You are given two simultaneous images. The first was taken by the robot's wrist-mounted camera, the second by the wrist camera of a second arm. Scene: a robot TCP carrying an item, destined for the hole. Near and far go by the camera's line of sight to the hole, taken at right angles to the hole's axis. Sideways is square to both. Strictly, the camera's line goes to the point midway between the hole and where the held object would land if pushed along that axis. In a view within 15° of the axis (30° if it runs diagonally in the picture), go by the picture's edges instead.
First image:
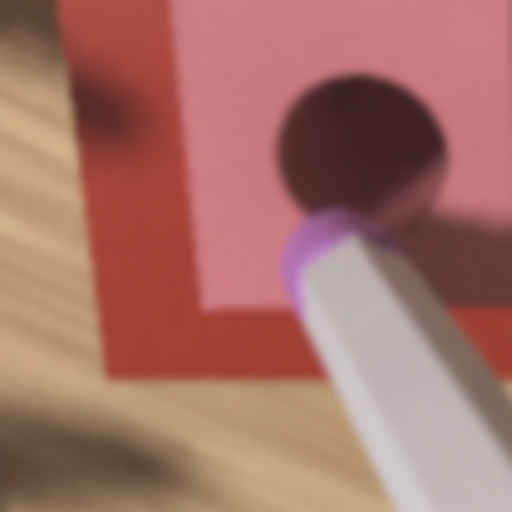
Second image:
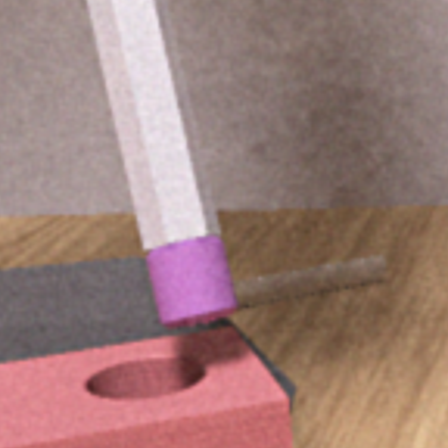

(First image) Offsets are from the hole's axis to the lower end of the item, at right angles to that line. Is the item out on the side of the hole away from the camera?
Yes
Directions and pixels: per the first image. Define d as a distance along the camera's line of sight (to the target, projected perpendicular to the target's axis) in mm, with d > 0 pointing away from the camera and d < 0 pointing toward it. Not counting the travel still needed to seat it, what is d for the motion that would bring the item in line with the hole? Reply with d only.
-7.6
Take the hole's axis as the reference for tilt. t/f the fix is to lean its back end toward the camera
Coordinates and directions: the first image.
false
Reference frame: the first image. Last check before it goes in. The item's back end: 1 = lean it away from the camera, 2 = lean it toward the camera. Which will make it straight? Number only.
1
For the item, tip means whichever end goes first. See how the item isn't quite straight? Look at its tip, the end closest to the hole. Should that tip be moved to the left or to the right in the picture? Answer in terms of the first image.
Right
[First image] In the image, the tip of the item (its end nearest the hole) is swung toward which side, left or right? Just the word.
left
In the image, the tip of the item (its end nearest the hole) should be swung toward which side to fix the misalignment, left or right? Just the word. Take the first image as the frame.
right
